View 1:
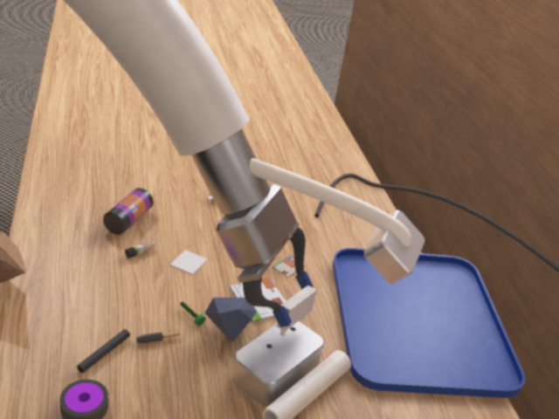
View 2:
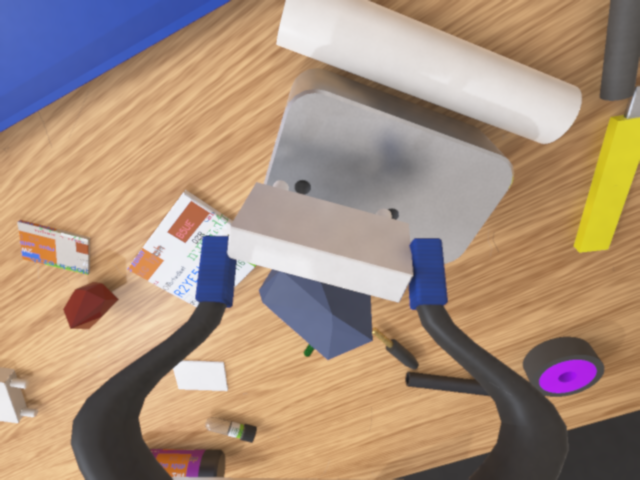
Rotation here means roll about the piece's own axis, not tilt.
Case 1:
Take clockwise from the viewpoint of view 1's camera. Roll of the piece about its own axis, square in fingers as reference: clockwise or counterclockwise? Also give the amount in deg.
12.5 degrees clockwise
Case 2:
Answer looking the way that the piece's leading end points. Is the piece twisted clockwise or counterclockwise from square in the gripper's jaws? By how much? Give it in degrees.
12.5 degrees clockwise
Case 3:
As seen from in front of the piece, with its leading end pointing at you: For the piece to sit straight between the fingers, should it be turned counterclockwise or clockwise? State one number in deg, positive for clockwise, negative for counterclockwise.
12.5
